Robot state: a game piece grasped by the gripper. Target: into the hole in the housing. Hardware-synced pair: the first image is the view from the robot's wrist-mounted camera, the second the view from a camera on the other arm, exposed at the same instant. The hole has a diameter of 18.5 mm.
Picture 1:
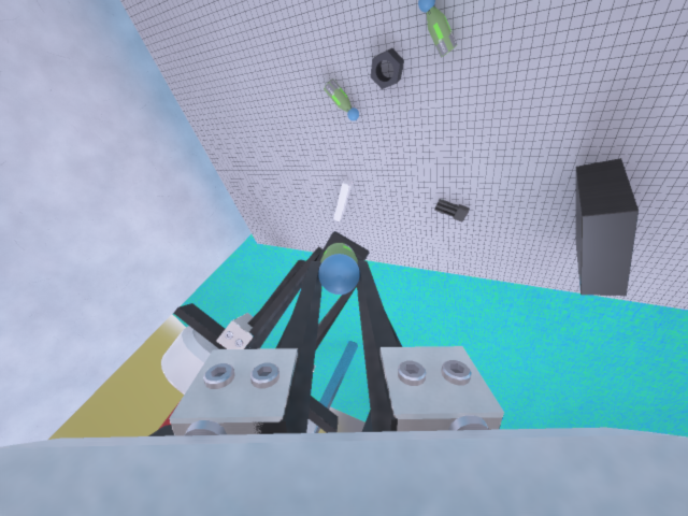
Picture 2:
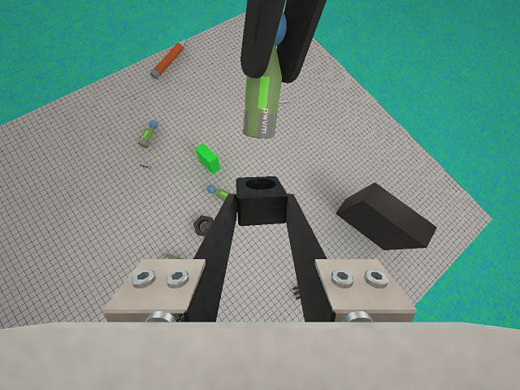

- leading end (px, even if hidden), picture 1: [339, 258]
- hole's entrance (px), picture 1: [342, 259]
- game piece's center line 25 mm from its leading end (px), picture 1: [339, 265]
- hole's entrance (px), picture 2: [260, 183]
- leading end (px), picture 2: [258, 135]
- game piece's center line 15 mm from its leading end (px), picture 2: [261, 105]
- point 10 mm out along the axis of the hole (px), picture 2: [260, 167]
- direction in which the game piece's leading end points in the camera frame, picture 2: [-0.11, 0.89, 0.45]
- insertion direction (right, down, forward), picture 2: [-0.01, 0.91, 0.42]
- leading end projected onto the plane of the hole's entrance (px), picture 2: [258, 183]
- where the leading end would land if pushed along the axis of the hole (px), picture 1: [341, 257]
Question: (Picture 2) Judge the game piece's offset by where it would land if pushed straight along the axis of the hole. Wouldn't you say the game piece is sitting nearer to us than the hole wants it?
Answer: No
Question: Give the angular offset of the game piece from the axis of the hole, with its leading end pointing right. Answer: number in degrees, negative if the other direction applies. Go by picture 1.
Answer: -3
